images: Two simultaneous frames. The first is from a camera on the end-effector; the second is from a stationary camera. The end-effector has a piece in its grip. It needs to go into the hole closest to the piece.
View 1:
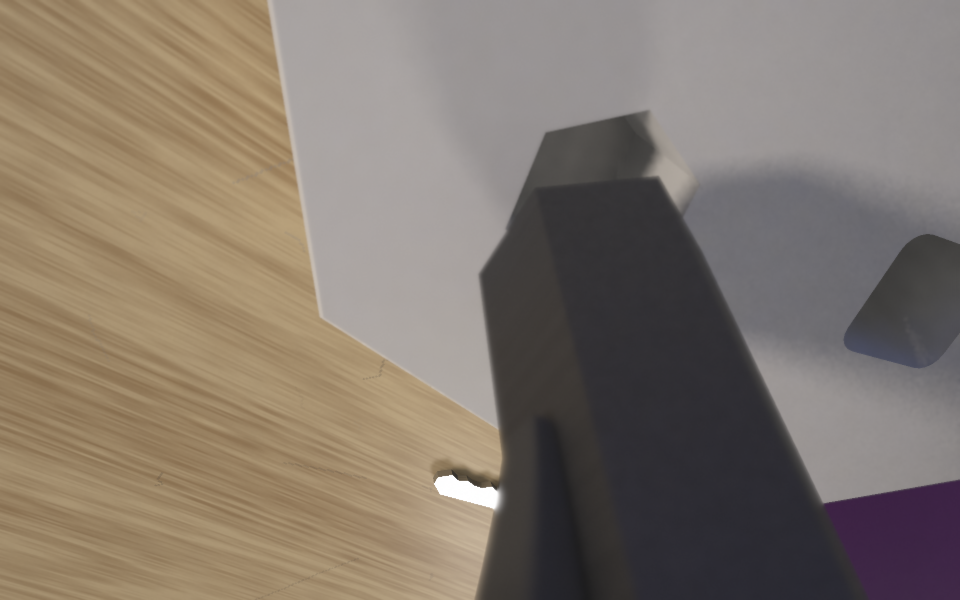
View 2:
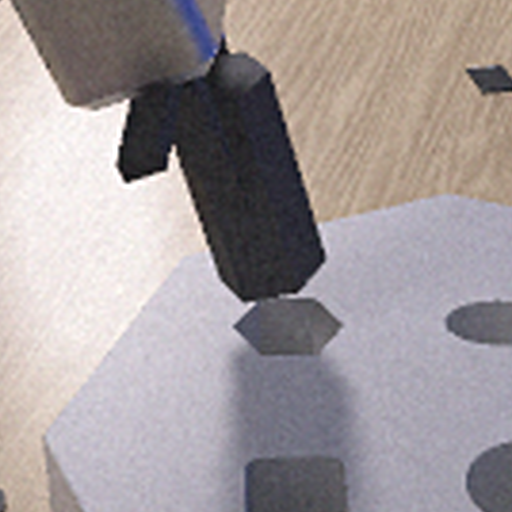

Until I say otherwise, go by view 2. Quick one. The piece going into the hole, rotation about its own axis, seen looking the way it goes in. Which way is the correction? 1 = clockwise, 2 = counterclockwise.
2

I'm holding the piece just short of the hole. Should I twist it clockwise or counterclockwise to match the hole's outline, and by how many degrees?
Counterclockwise, 4 degrees.

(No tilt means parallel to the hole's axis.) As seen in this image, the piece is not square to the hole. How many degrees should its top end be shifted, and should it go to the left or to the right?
15 degrees, to the right

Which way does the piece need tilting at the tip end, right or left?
Left

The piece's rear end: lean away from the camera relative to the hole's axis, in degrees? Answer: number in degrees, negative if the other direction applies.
0

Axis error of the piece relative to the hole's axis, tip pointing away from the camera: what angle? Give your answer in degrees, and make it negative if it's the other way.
0

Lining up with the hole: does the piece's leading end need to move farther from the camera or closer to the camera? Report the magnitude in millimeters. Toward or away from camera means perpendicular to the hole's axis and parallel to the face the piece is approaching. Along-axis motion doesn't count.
closer, 5.7 mm

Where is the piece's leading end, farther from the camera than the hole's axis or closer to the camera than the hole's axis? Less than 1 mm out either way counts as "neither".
farther
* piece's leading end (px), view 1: (590,263)
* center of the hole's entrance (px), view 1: (603,206)
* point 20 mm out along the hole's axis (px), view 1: (655,265)
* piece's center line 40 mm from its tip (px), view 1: (674,538)
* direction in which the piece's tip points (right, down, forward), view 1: [-0.09, -0.70, 0.71]
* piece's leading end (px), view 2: (273,270)
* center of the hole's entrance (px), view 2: (288,325)
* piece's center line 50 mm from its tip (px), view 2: (222,115)
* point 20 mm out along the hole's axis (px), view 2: (288,266)
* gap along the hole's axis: 14.8 mm
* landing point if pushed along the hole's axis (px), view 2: (273,313)
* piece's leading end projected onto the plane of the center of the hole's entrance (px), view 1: (560,219)

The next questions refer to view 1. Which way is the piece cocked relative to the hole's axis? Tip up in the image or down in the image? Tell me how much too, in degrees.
up, 14°

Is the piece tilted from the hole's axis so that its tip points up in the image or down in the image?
up
